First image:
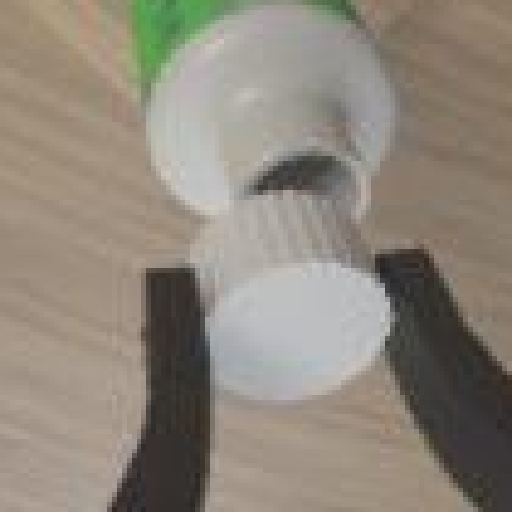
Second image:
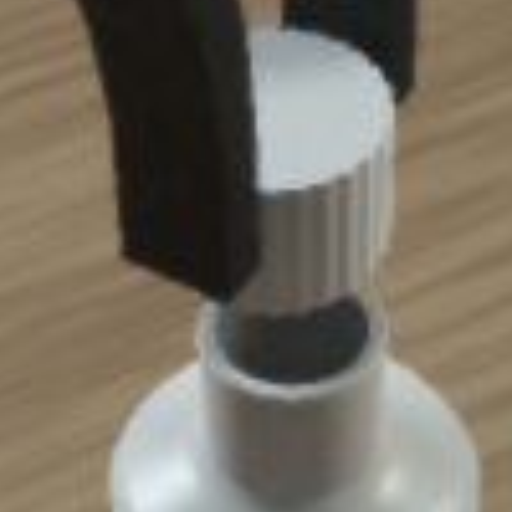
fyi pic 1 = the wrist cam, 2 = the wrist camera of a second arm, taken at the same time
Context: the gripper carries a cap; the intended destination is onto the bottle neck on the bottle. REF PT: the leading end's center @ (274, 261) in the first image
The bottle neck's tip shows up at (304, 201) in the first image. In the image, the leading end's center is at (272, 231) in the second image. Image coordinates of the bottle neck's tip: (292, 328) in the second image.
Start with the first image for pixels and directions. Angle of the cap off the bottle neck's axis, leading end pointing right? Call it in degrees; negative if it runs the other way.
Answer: 0
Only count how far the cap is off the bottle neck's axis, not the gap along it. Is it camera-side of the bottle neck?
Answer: No.
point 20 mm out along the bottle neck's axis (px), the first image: (338, 291)
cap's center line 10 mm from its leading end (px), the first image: (288, 308)
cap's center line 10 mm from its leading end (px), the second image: (270, 151)
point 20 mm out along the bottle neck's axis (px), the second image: (290, 170)
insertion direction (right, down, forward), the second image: [0.05, 0.67, 0.74]
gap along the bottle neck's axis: 6 mm
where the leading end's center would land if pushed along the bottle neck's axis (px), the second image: (273, 279)
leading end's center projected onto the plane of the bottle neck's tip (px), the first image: (266, 233)
